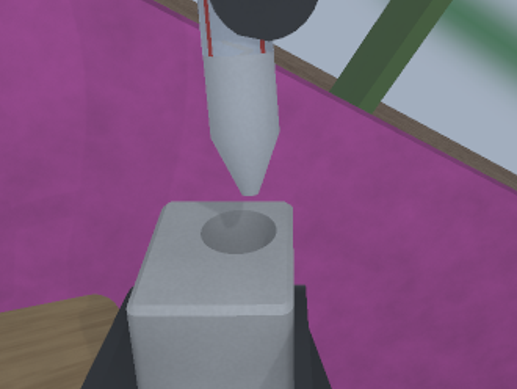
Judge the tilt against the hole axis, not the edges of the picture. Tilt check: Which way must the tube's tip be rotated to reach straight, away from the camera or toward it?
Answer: The tip must be rotated 14° away from the camera.

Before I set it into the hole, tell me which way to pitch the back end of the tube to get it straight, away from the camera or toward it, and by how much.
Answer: Toward the camera by 14°

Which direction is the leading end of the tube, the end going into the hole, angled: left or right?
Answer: right

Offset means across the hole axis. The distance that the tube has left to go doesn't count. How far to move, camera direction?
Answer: 1.4 mm away from the camera.

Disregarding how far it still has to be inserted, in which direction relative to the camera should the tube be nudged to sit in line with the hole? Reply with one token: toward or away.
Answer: away

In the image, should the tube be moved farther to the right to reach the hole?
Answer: No

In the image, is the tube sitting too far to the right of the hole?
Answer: Yes

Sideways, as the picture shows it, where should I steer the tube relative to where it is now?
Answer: Further left
